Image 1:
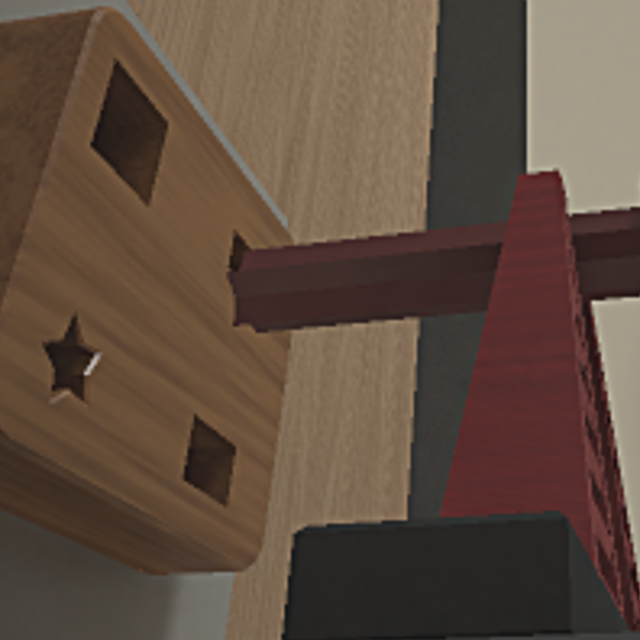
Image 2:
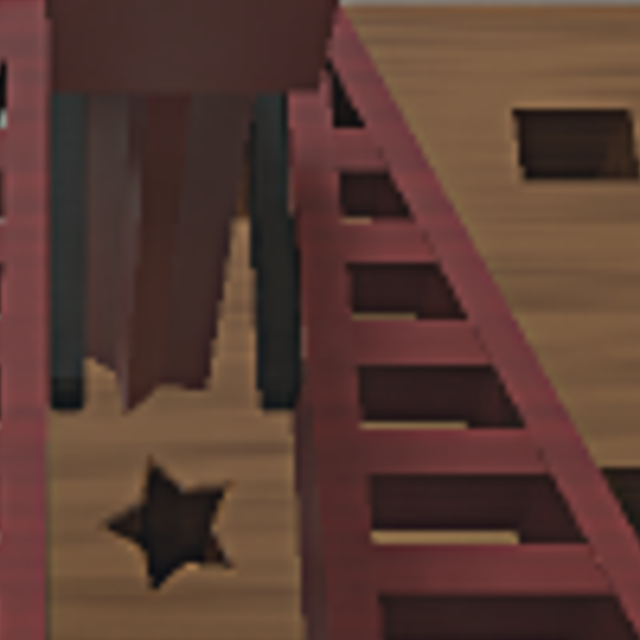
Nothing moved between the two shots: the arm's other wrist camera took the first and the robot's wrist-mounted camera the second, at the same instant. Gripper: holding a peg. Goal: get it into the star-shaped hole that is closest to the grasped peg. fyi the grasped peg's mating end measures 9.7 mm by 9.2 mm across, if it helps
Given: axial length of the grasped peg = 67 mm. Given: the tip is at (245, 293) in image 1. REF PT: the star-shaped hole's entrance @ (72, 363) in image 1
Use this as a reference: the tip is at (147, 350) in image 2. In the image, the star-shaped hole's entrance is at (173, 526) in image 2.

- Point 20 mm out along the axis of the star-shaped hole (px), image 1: (231, 351)
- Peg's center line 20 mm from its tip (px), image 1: (414, 276)
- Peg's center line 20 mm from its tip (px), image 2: (158, 223)
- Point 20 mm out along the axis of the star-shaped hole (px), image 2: (187, 439)
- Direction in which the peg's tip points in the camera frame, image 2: [0.00, 0.52, 0.85]
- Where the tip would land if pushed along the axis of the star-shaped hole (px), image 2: (136, 455)
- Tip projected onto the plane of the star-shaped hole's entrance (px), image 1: (70, 309)
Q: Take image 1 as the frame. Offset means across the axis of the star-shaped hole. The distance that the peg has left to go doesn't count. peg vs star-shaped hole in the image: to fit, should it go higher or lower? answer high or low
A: low
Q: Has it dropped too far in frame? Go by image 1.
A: No
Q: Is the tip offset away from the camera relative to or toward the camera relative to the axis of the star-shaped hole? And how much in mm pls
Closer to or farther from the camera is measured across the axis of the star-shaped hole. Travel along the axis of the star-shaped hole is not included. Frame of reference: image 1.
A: 0 mm
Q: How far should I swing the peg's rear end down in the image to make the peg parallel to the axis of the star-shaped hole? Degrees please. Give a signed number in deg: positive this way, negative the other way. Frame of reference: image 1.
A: 1
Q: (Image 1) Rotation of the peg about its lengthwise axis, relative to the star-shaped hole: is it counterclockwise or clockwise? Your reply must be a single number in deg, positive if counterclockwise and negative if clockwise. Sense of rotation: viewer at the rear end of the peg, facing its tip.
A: 0
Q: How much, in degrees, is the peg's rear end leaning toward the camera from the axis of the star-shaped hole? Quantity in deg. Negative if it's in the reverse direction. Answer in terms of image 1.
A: 0
